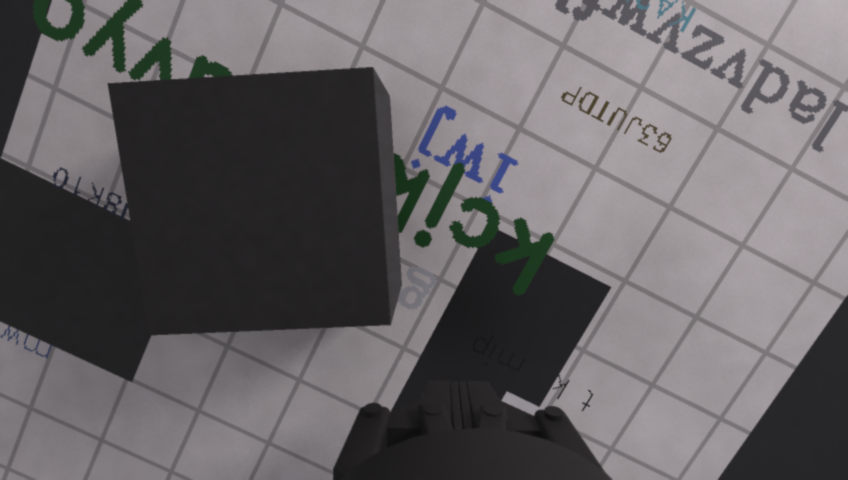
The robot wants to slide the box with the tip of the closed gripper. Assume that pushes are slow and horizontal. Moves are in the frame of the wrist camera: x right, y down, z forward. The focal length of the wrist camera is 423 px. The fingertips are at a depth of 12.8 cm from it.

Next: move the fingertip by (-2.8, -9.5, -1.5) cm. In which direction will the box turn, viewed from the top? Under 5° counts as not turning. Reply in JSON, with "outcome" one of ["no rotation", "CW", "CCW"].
{"outcome": "CCW"}

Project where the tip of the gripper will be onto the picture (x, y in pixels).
(356, 80)

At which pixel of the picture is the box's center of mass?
(282, 202)

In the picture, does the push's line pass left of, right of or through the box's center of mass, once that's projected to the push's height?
Right of it
